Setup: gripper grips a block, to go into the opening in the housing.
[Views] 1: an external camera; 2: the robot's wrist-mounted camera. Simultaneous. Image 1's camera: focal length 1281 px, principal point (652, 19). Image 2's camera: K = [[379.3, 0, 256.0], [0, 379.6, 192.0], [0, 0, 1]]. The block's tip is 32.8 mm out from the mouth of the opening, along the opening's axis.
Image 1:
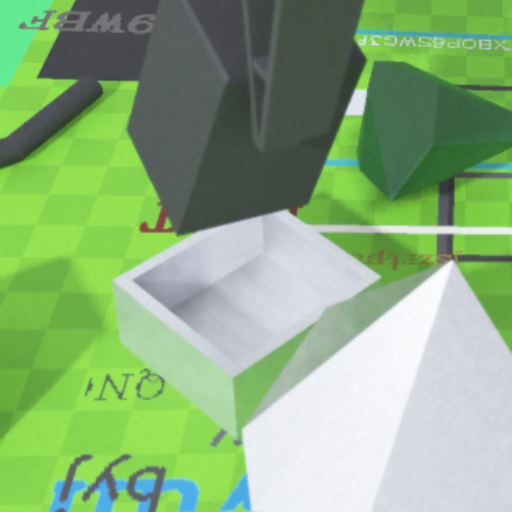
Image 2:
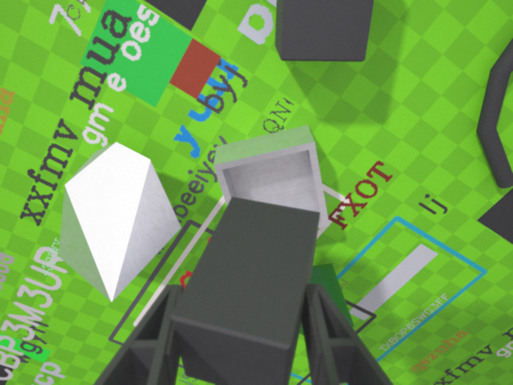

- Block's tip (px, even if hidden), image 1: (217, 169)
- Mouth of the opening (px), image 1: (249, 278)
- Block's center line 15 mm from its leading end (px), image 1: (234, 118)
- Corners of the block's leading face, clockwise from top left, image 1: (130, 134), (252, 111), (303, 204), (178, 235)
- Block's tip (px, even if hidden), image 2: (274, 235)
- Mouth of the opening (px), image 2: (274, 197)
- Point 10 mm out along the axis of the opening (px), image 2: (276, 210)
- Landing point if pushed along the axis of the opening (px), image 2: (268, 183)
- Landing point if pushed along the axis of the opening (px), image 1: (226, 296)

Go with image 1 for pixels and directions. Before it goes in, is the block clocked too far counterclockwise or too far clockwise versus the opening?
clockwise

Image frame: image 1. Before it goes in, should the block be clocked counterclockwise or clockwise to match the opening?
counterclockwise

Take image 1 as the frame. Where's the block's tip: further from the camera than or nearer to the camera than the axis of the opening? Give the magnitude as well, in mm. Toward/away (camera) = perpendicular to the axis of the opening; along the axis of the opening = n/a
4.3 mm nearer

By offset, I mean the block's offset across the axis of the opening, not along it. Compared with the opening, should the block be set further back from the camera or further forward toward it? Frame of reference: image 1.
Further back

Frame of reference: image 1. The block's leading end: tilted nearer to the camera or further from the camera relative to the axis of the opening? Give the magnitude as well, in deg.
13° further

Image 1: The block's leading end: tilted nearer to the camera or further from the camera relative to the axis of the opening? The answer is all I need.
Further

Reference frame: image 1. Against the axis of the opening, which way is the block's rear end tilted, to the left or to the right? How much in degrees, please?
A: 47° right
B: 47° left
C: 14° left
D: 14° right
D

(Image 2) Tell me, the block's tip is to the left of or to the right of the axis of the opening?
Left

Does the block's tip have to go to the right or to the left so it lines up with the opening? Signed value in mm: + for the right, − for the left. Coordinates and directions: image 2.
1.5

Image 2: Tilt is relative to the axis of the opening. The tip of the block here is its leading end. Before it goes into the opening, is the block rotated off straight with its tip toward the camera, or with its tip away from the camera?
It's rotated with its tip toward the camera.

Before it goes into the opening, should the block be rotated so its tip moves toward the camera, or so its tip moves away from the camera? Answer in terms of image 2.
It should be rotated so its tip moves away from the camera.
